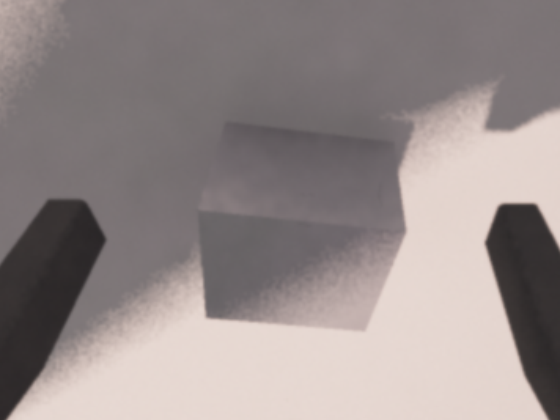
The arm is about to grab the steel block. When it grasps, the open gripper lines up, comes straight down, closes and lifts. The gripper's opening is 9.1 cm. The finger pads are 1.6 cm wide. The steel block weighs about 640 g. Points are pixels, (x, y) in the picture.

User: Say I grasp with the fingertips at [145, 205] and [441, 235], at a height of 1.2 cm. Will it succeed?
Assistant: Yes
